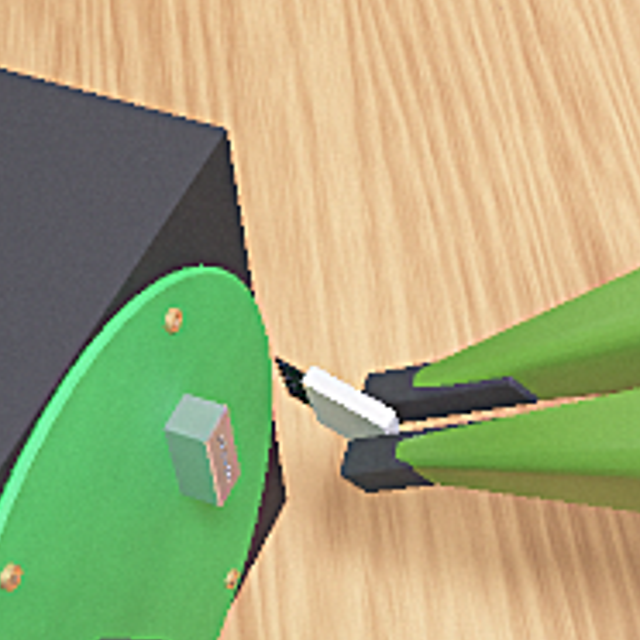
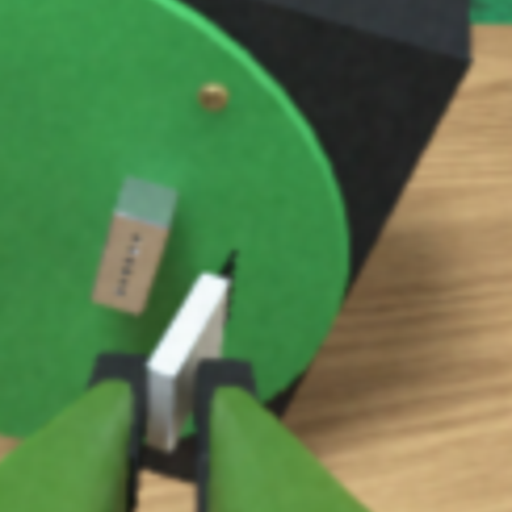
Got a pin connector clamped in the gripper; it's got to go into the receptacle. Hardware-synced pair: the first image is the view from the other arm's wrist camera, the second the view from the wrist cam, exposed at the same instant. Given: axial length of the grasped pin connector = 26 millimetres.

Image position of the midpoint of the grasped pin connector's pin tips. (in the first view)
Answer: (282, 375)

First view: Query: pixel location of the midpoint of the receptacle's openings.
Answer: (225, 457)

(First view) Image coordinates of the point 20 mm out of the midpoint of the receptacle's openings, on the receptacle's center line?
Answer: (326, 489)

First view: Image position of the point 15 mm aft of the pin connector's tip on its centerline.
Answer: (348, 413)

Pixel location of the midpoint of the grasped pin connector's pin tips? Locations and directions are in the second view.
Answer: (231, 283)

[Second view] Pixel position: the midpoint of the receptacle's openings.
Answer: (127, 266)

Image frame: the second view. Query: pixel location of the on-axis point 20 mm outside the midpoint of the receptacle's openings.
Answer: (98, 367)

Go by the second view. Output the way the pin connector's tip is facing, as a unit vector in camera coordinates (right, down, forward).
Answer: [0.41, -0.58, 0.70]

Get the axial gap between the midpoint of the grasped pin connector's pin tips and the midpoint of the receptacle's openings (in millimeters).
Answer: 5.4

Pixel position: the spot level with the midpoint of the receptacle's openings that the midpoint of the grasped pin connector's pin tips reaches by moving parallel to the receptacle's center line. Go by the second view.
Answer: (236, 257)

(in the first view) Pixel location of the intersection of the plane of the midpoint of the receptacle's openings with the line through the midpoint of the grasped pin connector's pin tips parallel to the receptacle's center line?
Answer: (255, 367)

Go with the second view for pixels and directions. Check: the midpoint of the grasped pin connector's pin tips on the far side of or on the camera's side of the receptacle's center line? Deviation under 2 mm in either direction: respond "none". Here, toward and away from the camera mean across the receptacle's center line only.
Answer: camera's side

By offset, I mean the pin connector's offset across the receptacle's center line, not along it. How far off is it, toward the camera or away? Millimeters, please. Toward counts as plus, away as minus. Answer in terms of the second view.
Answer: +7.6 mm

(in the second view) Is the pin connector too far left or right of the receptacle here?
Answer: right

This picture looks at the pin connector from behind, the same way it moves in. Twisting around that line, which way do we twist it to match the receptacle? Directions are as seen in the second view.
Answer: Clockwise.

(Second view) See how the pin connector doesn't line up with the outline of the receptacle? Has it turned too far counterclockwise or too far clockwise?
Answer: counterclockwise

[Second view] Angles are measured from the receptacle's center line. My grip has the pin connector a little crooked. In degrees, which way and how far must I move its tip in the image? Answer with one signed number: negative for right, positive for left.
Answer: 14°

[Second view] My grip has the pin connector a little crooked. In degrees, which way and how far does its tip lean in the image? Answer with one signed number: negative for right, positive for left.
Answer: -14°

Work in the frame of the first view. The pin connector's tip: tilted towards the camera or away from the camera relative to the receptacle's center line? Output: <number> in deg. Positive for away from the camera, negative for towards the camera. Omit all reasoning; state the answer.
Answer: 7

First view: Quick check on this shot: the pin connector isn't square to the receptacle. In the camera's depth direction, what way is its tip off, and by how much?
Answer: Away from the camera, 7°
